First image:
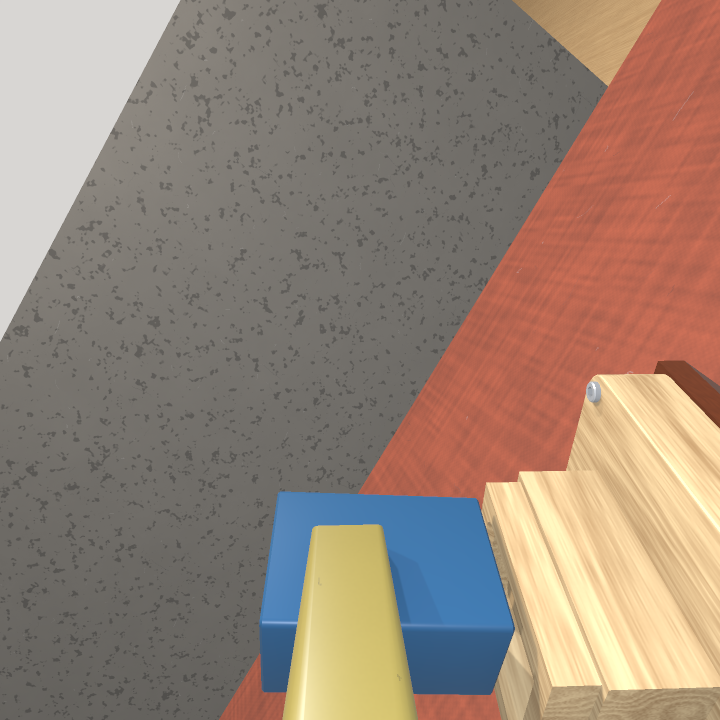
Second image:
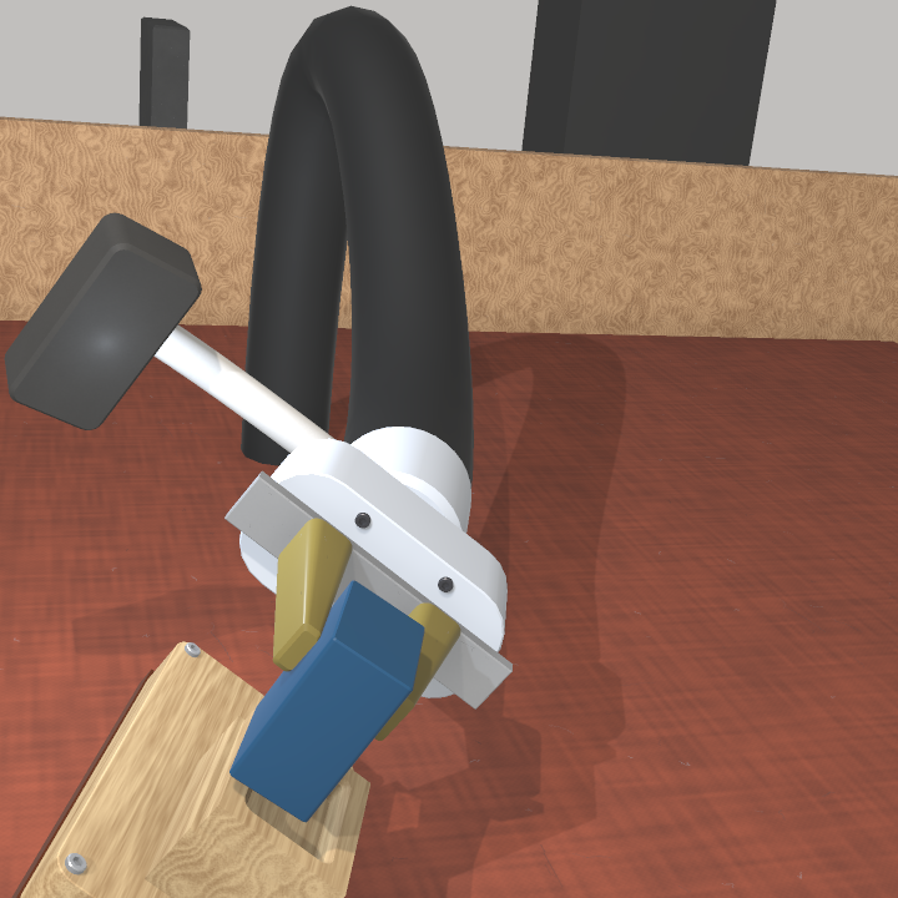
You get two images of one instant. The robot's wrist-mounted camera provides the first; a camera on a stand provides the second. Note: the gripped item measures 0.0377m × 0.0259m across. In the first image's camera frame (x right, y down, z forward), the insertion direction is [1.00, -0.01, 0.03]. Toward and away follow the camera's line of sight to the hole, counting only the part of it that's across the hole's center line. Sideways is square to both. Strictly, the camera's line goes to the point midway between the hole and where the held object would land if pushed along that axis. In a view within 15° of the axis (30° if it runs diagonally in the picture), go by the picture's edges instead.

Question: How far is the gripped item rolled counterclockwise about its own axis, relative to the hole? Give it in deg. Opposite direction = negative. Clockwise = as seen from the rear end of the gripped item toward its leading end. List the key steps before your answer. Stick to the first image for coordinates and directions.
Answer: Across its leading end, its midline runs from (469, 531) to (503, 663)
Matched to the hole, that would run from (469, 531) to (503, 662)
So it's rolled about 0°
Answer: 0
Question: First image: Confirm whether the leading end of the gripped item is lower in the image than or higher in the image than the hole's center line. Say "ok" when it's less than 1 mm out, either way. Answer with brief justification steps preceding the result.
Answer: Leading end at (484, 589), hole at (500, 622)
Gap along the axis ≈ 5.1 mm
Pushed straight in, it lands at (504, 589)
Its miss has a component of 33.4 px up in the image
Scale that way ≈ 4.41 px/mm
Offset = 33.4 / 4.41 = 7.6 mm
Answer: Higher
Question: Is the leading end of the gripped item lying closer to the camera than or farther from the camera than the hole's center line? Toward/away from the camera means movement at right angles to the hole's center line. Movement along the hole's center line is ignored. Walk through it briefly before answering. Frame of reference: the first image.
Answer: The first image: leading end at (484, 589), hole at (500, 622)
The second image: leading end at (280, 763), hole at (300, 793)
Let g be the gap along the axis, d the offset away from the first image's camera, and s the offset downward in the first image
s ≈ -7.6 mm
In the first image it looks 2.9 mm out along the axis: 0.97 g + 0.25 d + 0.01 s = 2.9
In the second image it looks -10.1 mm across the axis (right is positive): 0.94 d + 0.34 s = -10.1
Solving: g = 5.1 mm, d = -8.0 mm
Answer: Closer
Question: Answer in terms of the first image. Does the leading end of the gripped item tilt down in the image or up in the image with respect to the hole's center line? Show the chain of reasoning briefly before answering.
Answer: Leading end at (484, 589)
50 mm back along its center line: (280, 584)
If it were straight, that would be at (281, 594)
The difference has a component of 9.4 px up in the image
At about 4.47 px/mm, that's 9.4 / 4.47 = 2.1 mm
Its rear end leans asin(2.1 / 50) = 2° that way, so its leading end points down in the image
Answer: Down
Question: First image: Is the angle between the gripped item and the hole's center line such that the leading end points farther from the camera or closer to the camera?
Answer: Farther
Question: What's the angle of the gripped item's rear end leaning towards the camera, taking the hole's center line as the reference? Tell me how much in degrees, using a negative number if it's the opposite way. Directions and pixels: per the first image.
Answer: 3
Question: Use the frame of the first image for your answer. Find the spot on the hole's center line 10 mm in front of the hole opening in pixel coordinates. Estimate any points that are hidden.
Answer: (461, 623)
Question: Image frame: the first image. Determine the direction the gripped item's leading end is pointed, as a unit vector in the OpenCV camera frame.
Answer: [1.00, 0.05, 0.06]
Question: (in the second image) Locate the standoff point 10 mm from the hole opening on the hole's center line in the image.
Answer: (321, 770)
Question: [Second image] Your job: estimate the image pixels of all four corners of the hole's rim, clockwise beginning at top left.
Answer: (276, 731), (346, 782), (326, 860), (249, 804)
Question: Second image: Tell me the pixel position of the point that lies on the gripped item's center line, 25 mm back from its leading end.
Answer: (327, 701)
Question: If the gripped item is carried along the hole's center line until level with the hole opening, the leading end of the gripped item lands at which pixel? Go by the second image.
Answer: (269, 774)
